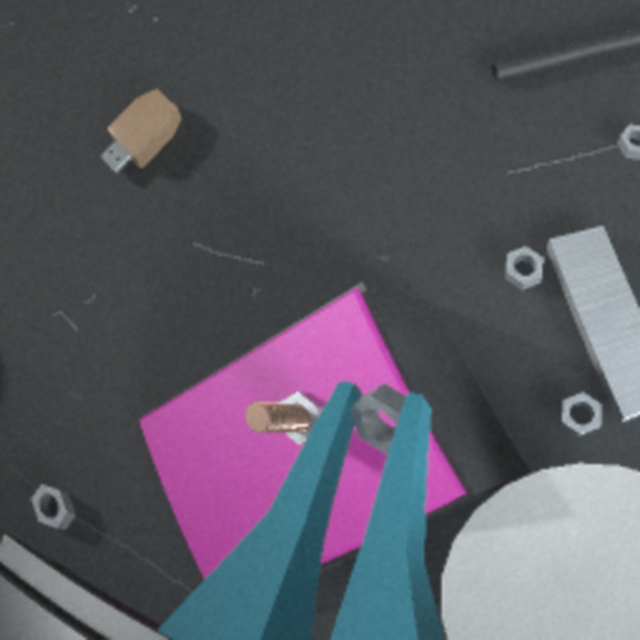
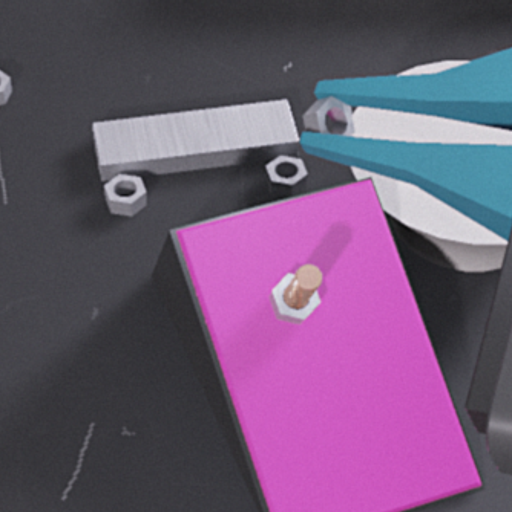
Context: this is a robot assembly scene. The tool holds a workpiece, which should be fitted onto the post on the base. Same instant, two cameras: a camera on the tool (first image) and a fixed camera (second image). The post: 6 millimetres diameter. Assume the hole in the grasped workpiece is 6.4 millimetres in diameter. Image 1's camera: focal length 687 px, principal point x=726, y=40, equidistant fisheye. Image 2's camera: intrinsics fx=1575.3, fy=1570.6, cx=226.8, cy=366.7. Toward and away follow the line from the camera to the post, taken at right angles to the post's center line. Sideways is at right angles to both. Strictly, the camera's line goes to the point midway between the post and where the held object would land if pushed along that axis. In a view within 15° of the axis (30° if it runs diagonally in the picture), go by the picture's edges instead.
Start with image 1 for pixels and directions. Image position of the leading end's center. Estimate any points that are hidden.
x=393, y=411
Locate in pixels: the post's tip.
x=256, y=417
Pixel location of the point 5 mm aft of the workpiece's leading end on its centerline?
x=379, y=426
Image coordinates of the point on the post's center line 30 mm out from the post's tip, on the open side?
x=145, y=410
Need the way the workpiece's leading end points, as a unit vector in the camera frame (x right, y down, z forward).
[0.03, 0.00, 1.00]
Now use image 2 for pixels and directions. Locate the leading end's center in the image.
x=321, y=125
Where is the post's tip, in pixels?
x=309, y=276
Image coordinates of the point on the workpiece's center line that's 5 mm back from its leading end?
x=335, y=121
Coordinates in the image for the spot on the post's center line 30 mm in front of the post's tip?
x=339, y=231
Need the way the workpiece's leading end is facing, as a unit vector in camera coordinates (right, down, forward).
[-0.57, 0.04, 0.82]
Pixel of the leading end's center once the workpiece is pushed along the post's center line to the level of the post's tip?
x=316, y=135
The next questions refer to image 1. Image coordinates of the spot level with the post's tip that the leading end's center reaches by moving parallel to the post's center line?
x=407, y=411
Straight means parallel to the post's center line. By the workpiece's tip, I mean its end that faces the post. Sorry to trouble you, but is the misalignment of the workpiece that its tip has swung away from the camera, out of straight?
No
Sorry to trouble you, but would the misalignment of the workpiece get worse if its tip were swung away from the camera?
No
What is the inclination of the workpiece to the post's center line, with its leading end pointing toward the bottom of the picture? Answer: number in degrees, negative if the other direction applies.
-27
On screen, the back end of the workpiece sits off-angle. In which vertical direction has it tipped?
Down
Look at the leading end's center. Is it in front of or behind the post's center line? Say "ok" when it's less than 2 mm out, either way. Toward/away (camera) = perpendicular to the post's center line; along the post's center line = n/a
In front
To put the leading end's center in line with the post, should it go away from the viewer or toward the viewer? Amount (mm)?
32.9 mm away
